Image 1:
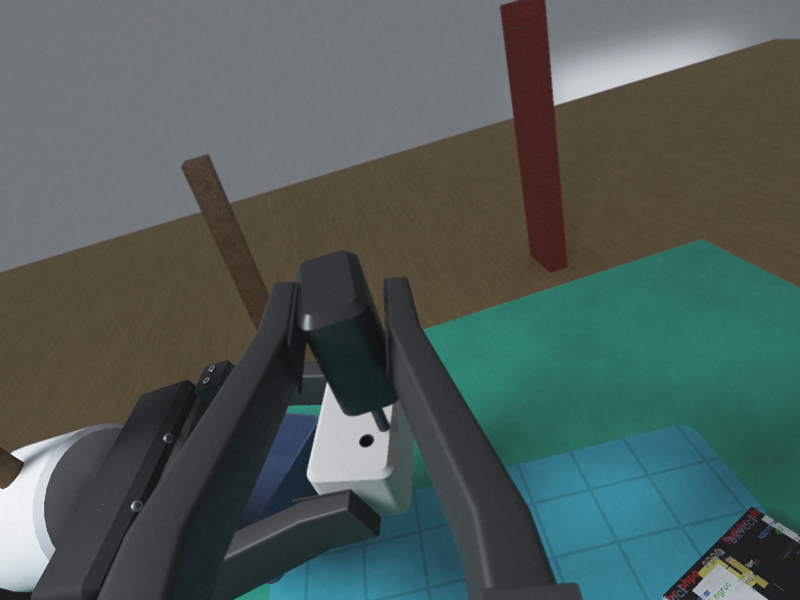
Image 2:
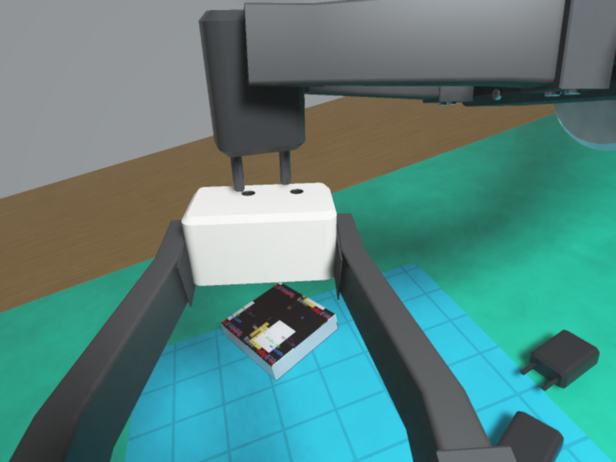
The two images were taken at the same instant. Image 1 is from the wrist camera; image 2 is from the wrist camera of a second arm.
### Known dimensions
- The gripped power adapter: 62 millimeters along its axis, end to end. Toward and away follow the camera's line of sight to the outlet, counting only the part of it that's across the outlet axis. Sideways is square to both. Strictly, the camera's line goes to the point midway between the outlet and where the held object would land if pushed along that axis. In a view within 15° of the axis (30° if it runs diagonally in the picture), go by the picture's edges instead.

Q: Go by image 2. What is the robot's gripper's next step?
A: Roll the gripped power adapter 16° clockwise, as seen from its back end. Shift the gripped power adapter 4 mm right and 4 mm toward the camera. Then guide it straight in.
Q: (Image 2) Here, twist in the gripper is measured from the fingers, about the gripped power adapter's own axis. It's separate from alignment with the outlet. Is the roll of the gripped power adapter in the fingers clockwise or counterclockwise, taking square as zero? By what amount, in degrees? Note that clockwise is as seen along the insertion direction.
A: 8° counterclockwise
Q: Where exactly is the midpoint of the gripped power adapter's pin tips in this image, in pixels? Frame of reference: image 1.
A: (379, 407)
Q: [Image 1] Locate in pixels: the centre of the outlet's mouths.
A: (369, 418)
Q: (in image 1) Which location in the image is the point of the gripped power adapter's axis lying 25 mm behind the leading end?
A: (361, 363)
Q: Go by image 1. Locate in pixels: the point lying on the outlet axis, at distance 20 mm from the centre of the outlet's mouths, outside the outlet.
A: (354, 383)
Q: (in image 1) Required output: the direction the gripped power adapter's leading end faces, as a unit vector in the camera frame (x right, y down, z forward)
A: [0.23, 0.73, 0.64]
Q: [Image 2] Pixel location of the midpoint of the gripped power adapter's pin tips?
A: (263, 186)
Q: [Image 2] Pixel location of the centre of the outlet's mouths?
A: (272, 192)
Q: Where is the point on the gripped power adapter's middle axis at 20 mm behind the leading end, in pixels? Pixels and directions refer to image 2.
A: (259, 137)
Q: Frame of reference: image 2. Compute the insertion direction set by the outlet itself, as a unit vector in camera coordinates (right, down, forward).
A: [0.02, 0.88, 0.48]
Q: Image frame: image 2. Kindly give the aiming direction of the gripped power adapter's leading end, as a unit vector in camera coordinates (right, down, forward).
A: [0.02, 0.88, 0.48]
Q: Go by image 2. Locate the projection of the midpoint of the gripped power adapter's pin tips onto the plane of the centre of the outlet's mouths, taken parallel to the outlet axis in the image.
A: (263, 189)
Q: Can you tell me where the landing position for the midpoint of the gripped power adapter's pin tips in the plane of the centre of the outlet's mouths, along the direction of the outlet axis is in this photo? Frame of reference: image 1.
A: (380, 408)
